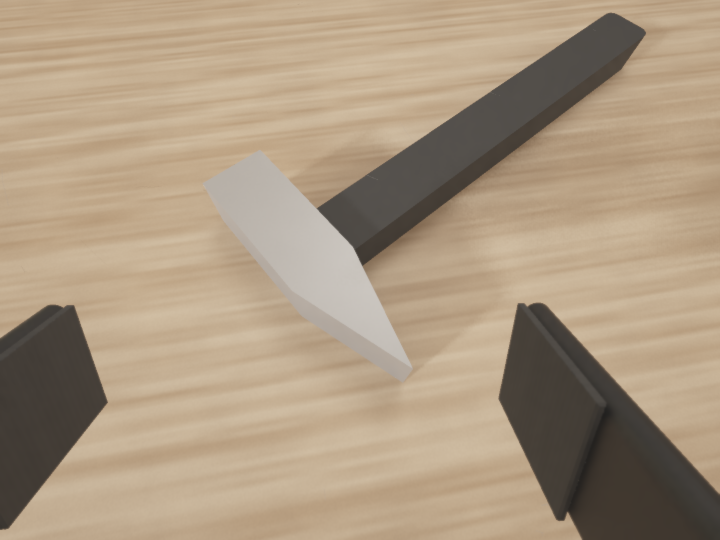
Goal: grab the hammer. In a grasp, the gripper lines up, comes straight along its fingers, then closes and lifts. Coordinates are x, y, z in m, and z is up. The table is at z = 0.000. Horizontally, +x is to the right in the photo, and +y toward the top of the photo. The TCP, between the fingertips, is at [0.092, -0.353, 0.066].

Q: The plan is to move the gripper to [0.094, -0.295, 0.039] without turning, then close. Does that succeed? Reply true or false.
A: false

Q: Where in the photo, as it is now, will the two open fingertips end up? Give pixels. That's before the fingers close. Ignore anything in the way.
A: [200, 196] and [451, 196]

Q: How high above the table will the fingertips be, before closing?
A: 0.039 m

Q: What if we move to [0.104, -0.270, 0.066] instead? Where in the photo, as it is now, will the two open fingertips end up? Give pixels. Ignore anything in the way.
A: [219, 69] and [500, 71]

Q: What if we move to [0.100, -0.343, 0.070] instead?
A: [138, 298] and [544, 296]

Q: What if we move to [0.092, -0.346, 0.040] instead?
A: [161, 350] and [466, 348]

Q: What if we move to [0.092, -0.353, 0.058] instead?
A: [117, 365] and [492, 362]

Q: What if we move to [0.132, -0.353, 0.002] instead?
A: [319, 398] and [552, 395]

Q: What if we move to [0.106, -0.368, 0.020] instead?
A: [222, 442] and [502, 439]

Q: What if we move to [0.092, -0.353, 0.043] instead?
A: [148, 376] and [474, 374]
